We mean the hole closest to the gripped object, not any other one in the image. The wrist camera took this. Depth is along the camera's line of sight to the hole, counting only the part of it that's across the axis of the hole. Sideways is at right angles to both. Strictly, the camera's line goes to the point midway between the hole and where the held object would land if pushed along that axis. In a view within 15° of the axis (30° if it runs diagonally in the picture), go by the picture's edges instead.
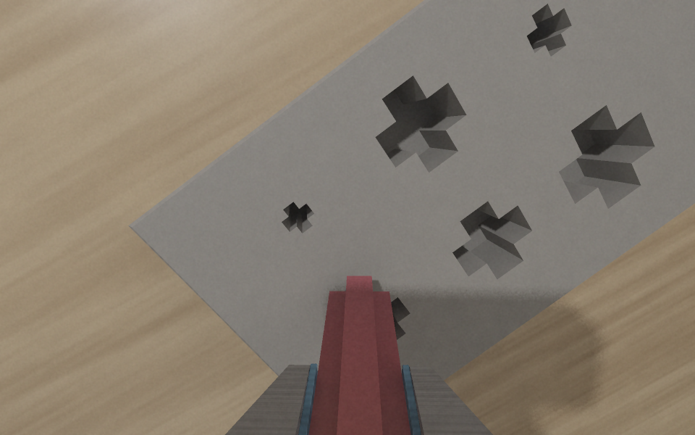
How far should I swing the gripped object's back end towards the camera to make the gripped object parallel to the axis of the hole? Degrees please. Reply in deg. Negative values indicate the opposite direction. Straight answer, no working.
+3
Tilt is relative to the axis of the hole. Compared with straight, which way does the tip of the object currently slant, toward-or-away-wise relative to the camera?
Toward the camera
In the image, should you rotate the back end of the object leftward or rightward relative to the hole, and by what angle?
Rightward, 11°
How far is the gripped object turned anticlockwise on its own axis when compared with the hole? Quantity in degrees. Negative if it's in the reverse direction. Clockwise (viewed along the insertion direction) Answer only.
-35
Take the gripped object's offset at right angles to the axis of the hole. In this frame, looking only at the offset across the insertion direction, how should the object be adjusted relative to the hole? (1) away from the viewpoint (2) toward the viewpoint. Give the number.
1
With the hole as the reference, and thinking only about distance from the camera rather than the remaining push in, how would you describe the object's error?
Closer to the camera than the target
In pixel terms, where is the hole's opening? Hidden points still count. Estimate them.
[381, 321]
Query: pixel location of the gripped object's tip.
[359, 301]
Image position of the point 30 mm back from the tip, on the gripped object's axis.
[359, 405]
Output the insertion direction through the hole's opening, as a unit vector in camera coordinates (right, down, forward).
[-0.13, -0.24, 0.96]
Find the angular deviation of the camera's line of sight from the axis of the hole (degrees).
34 degrees
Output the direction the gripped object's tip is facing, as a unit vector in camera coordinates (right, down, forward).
[0.03, -0.36, 0.93]
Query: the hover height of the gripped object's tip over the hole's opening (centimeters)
0.5 cm
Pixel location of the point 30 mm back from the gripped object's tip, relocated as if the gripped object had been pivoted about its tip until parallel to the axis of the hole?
[389, 388]
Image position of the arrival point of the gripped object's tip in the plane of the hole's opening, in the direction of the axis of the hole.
[356, 292]
